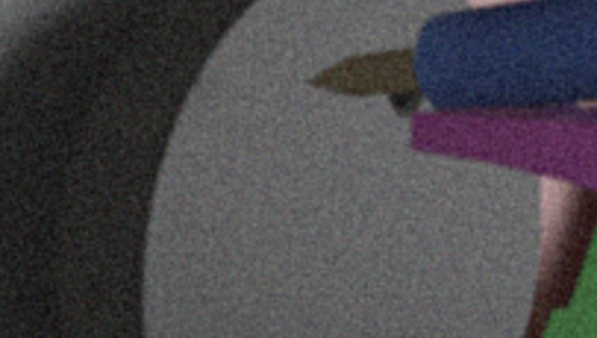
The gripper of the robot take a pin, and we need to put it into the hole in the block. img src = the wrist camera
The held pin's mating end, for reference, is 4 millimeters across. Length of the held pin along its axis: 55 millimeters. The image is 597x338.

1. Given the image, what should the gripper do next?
Swing the pin's back end 5 degrees toward the bottom of the picture, pivoting on its tip. Move the pin 1 mm toward the bottom of the picture and 23 mm to the far side. Then guide it straight in.

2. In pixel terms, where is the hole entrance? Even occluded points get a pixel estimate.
[406, 90]

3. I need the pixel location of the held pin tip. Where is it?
[309, 82]

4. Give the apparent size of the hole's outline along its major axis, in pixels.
41

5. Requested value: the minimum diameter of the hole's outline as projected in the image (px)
26

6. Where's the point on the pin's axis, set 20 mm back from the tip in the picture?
[472, 61]

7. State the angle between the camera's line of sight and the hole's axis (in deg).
50

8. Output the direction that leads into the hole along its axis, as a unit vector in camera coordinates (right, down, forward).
[-0.53, 0.00, 0.85]

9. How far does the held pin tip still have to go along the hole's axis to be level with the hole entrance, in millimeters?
7 mm

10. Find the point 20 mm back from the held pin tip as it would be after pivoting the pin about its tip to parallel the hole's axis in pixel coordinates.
[473, 82]

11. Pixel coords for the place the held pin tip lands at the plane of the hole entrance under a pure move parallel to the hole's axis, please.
[263, 82]
